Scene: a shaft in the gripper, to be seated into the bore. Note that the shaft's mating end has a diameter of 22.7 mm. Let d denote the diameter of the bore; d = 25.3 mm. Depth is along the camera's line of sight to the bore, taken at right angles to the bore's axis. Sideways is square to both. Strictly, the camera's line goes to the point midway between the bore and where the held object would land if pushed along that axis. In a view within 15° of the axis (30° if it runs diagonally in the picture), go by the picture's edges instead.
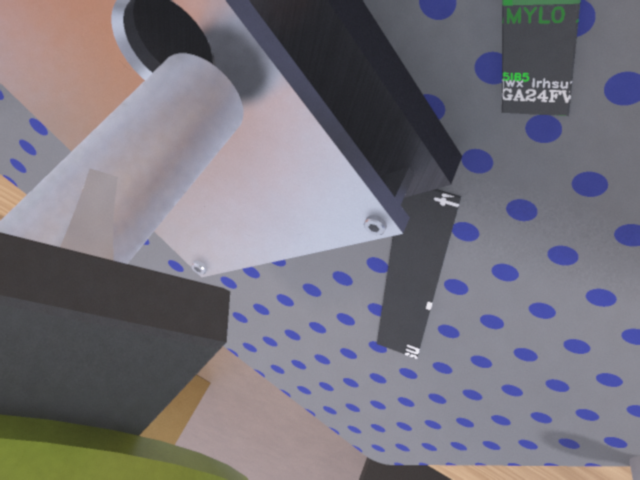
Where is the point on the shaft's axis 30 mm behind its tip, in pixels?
(126, 178)
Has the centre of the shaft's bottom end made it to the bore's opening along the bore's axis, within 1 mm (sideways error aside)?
no
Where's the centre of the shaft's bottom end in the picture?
(202, 95)
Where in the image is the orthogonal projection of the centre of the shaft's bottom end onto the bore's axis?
(147, 62)
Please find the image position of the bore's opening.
(163, 48)
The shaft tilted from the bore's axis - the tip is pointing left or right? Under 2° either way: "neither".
neither
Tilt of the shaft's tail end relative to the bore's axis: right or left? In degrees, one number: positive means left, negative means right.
0.2
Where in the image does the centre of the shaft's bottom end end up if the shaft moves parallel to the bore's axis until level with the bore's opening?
(216, 80)
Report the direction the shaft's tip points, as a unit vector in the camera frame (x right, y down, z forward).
[0.42, -0.72, 0.55]
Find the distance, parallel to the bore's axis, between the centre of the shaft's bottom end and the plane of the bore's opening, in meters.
0.0067 m
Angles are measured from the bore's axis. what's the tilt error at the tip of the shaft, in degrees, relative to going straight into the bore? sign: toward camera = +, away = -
+2.8°
